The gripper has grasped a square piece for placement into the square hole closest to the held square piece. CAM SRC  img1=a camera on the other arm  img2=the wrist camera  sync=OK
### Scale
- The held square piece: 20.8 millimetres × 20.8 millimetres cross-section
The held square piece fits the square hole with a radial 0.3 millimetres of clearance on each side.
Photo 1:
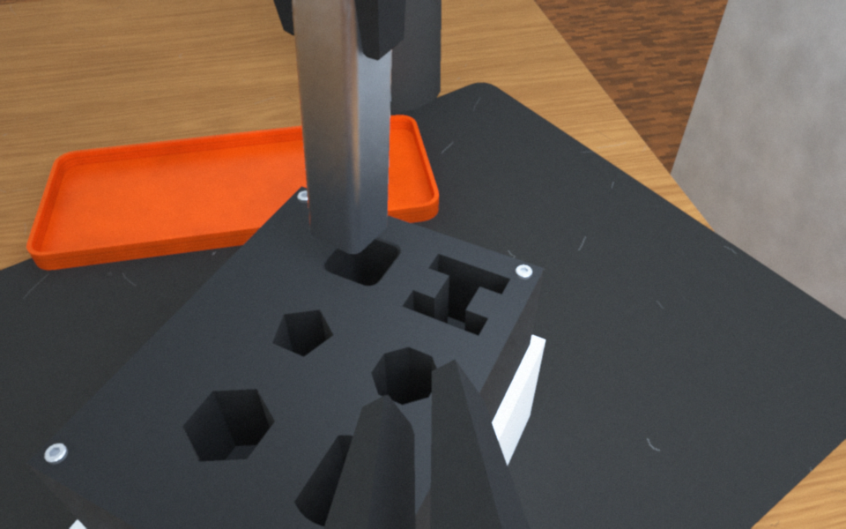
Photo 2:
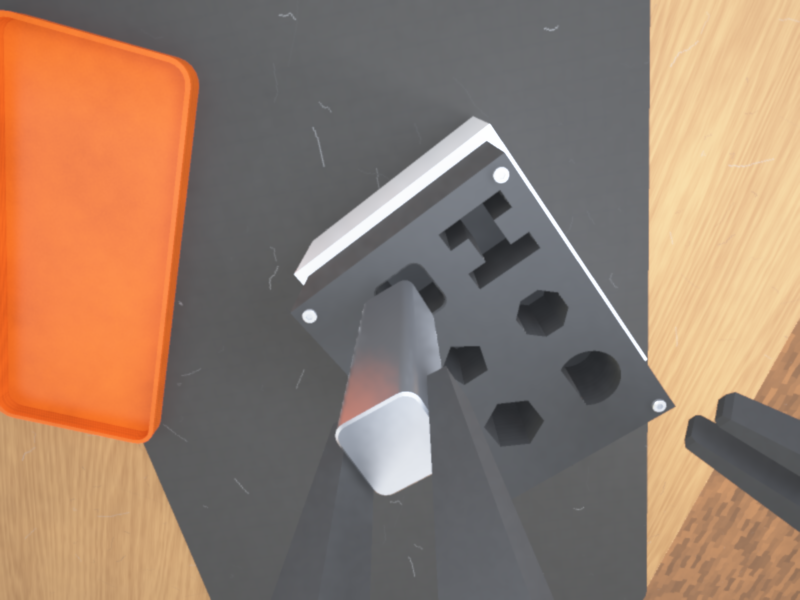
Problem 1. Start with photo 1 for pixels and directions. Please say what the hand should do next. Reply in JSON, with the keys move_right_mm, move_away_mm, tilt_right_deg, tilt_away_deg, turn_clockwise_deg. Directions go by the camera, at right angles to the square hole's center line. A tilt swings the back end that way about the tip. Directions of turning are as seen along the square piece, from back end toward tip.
{"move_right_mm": 3.3, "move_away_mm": -3.6, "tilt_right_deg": -4, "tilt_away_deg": -1, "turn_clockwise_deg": -6}
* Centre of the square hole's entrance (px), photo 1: [361, 257]
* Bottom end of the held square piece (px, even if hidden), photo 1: [349, 229]
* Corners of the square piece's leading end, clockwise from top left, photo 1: [308, 233], [343, 203], [389, 225], [354, 256]
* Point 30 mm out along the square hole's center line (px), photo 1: [355, 190]
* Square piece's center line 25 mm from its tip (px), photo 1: [347, 169]
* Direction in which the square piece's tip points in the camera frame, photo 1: [-0.06, 0.72, 0.69]
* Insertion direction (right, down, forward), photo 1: [0.01, 0.70, 0.72]
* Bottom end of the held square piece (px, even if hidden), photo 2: [398, 313]
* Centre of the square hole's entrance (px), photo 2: [410, 297]
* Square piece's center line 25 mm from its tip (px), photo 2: [398, 339]
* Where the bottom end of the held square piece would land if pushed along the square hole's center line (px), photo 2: [398, 302]
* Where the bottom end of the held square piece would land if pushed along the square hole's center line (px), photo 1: [351, 251]
